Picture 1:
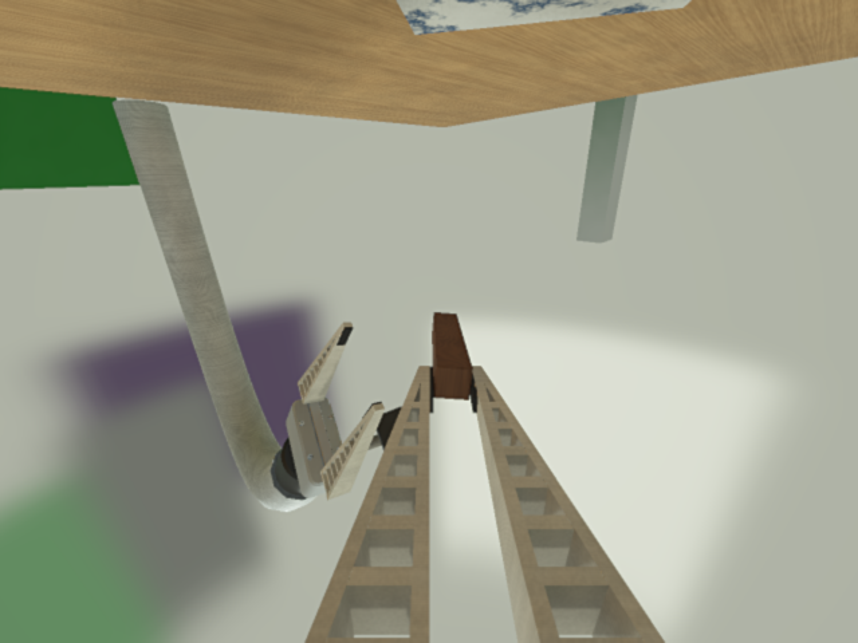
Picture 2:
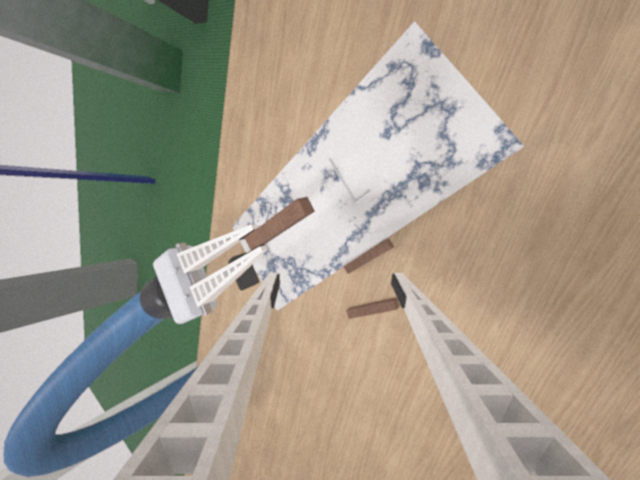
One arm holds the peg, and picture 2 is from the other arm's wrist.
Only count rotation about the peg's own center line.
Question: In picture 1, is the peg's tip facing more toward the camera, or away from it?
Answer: away

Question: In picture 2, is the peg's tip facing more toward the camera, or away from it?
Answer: toward
